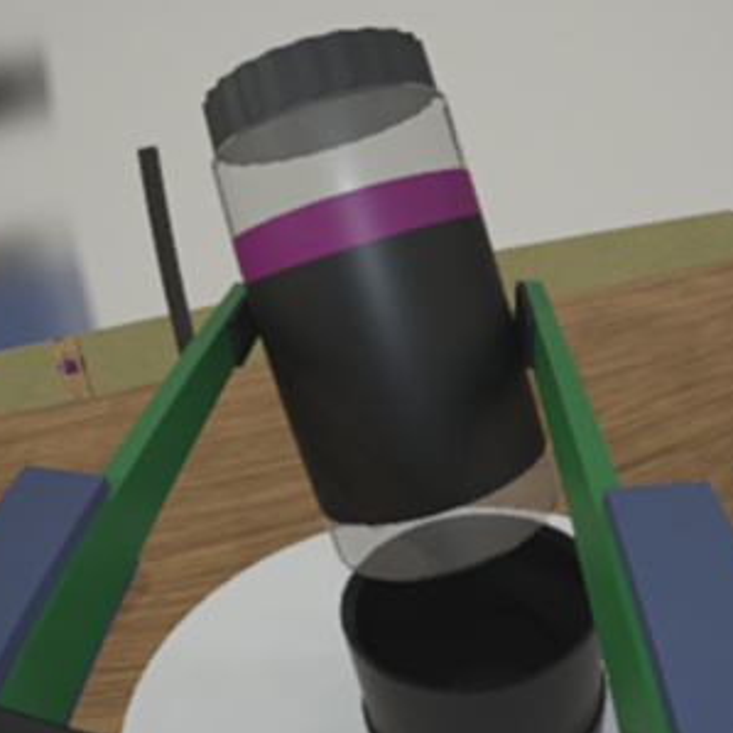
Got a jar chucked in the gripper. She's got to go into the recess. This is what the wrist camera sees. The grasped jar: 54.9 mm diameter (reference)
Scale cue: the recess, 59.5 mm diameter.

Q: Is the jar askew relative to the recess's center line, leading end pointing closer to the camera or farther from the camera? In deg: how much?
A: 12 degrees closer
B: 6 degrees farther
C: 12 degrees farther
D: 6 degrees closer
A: A

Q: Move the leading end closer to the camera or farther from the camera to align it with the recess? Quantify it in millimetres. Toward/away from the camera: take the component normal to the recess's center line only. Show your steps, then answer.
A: Leading end at [448, 522], recess at [471, 590]
Gap along the axis ≈ 18.6 mm
Pushed straight in, it lands at [456, 579]
Its miss has a component of 13.4 px farther from the camera
Scale that way ≈ 2.61 px/mm
Offset = 13.4 / 2.61 = 5.1 mm
Answer: Closer, 5.1 mm

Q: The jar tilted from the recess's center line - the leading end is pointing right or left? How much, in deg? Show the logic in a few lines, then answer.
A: Leading end at [448, 522]
50 mm back along its center line: [385, 323]
If it were straight, that would be at [422, 326]
The difference has a component of 38.7 px left
At about 4.67 px/mm, that's 38.7 / 4.67 = 8.3 mm
Its rear end leans asin(8.3 / 50) = 10° that way, so its leading end points right
Answer: Right, 10 degrees

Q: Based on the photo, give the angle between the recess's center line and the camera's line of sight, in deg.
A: 47 degrees

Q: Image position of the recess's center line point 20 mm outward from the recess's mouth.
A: [464, 529]

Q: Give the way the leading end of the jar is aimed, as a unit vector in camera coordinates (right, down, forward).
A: [0.29, 0.95, 0.08]
